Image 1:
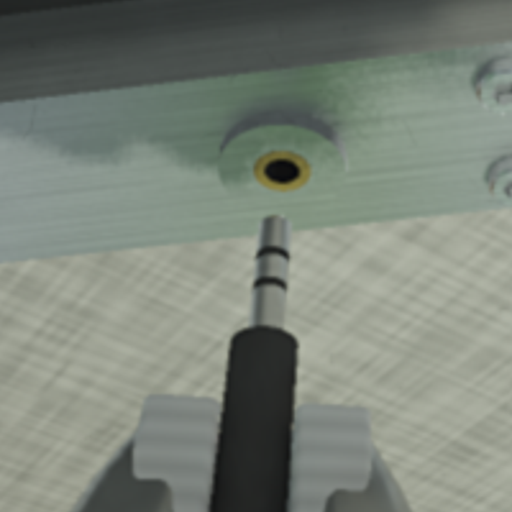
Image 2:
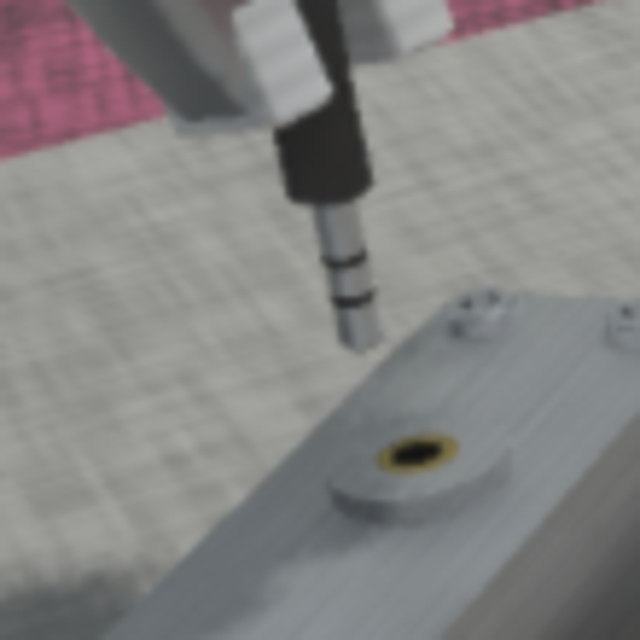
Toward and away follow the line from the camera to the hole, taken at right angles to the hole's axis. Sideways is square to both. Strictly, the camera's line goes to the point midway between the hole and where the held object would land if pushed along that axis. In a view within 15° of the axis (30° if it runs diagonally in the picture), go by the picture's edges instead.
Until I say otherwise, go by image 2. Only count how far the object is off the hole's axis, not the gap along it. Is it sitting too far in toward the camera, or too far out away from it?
Too far out away from it
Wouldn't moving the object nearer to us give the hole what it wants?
Yes
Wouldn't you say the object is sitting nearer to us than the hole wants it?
No
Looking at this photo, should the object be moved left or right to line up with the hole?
It should be moved right.
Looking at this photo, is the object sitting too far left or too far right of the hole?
It's sitting too far left.
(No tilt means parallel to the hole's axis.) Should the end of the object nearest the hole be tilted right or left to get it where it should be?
right
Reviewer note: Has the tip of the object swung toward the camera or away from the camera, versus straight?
The tip has swung 3° away from the camera.
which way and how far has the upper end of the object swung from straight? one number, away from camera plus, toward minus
-3°
